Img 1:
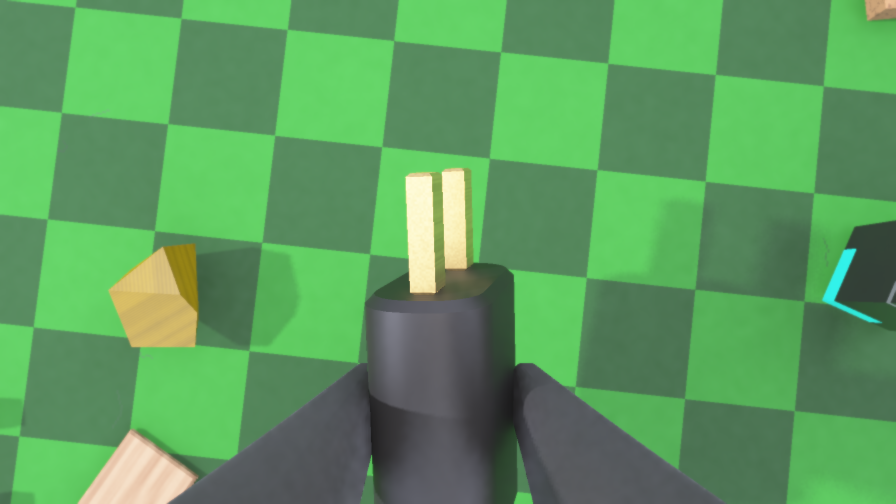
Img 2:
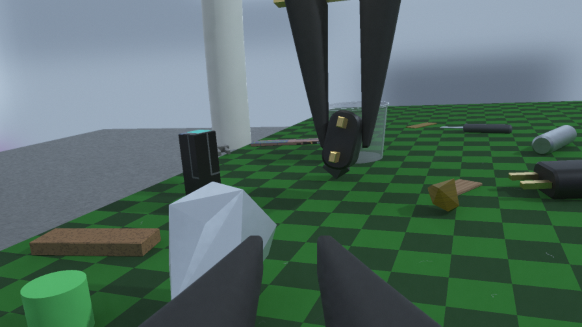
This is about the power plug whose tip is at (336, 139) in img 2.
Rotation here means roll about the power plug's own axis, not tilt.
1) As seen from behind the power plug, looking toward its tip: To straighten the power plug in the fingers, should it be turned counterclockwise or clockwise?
Clockwise

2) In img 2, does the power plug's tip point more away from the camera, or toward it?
Toward
